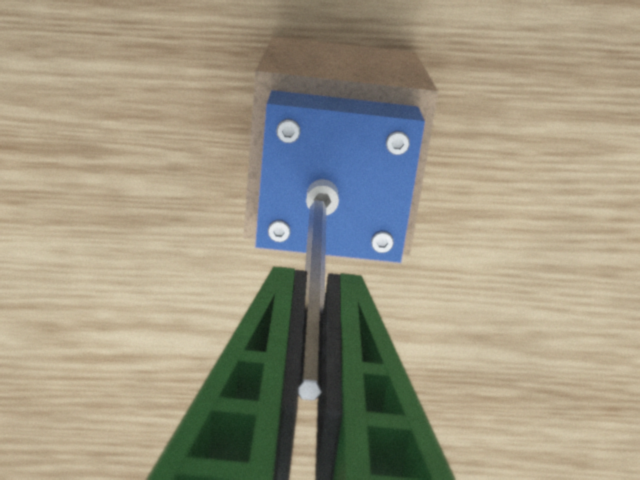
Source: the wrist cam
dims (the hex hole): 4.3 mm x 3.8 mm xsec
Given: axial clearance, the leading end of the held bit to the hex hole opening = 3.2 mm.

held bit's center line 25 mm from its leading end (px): (315, 253)
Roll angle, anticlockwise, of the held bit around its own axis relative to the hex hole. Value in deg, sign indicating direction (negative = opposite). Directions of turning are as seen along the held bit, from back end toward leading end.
0.0
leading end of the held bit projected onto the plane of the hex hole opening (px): (318, 202)
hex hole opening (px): (322, 200)
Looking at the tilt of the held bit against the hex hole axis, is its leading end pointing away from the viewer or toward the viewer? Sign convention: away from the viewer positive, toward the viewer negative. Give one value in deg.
0.0
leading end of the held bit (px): (318, 207)
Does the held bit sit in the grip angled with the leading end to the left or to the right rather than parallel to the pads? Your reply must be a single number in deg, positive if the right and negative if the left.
0.0
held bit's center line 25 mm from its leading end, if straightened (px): (315, 253)
